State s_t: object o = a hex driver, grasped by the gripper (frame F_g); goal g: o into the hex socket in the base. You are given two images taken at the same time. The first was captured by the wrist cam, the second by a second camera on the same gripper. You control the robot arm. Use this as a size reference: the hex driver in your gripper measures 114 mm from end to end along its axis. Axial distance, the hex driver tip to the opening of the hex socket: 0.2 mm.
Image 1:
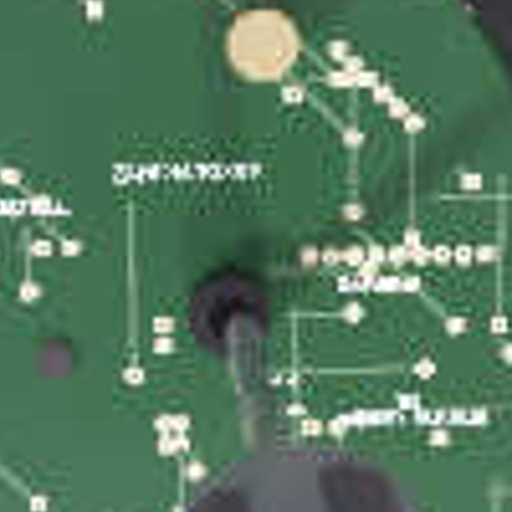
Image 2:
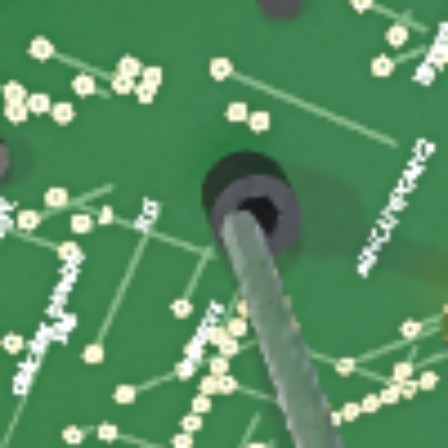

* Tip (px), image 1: (242, 330)
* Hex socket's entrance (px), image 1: (229, 318)
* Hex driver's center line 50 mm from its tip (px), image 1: (277, 479)
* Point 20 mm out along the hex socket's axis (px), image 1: (233, 364)
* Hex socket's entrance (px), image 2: (256, 218)
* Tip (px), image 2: (239, 226)
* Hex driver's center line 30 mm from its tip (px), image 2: (300, 393)
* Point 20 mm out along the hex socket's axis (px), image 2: (303, 320)
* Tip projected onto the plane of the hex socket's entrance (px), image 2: (239, 225)
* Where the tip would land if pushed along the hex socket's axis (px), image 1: (241, 329)

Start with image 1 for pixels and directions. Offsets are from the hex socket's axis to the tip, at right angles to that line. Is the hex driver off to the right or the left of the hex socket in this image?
The right

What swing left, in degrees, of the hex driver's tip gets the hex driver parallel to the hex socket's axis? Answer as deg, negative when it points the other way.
-2

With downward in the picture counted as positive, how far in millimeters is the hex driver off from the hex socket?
+1.3 mm

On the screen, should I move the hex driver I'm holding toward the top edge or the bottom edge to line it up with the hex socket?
top

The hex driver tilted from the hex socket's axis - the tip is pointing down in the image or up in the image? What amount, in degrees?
Up, 1°

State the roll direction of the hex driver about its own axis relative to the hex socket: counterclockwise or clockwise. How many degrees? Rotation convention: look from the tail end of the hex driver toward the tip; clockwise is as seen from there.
Unclear from this view: probably between 5° clockwise and 24° counterclockwise. I'd look again from closer, or from another side.
